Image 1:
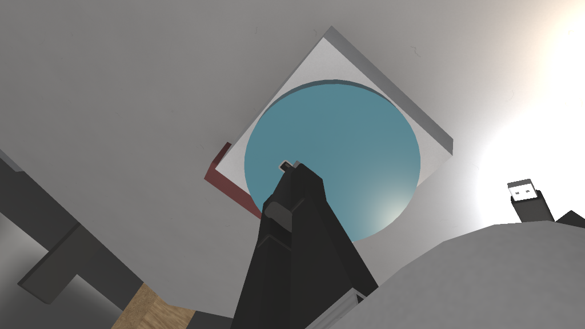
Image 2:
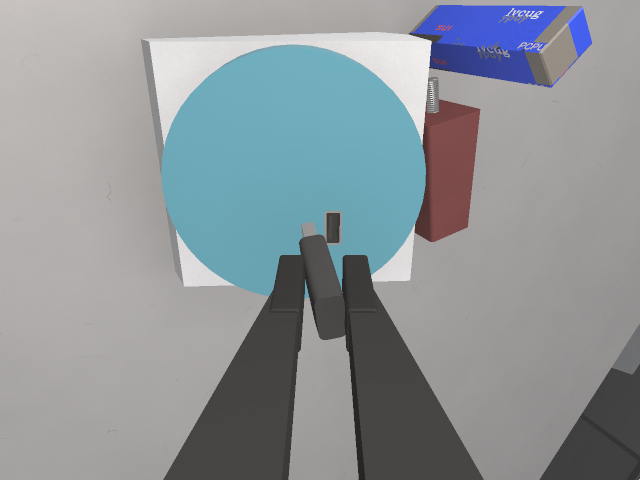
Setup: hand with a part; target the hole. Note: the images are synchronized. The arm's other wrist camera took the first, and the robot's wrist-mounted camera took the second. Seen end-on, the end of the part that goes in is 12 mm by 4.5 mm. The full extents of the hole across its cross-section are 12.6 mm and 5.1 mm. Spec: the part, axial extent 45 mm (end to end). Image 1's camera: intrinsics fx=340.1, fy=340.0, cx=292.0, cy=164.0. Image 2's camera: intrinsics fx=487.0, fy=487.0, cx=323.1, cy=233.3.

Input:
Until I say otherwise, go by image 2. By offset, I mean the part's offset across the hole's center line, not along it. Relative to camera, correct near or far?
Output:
Far
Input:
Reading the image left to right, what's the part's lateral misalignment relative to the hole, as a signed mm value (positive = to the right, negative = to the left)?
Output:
-9.1 mm
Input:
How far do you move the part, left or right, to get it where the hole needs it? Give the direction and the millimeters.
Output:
9.1 mm right
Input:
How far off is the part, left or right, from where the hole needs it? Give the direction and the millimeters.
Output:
9.1 mm left
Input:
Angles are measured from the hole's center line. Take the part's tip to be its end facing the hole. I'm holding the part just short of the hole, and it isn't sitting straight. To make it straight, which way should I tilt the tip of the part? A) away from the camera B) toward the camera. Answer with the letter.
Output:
A
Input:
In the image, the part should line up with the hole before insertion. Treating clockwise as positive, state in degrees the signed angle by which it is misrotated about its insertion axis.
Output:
-6.9°
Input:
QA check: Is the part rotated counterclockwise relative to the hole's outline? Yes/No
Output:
Yes
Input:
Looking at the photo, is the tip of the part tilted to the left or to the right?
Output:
To the left.
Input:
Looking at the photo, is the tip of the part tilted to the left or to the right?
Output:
To the left.
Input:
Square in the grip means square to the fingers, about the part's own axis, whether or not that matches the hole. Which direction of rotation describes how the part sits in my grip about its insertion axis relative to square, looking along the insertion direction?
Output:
Counterclockwise
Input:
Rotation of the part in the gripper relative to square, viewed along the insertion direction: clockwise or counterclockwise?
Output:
Counterclockwise
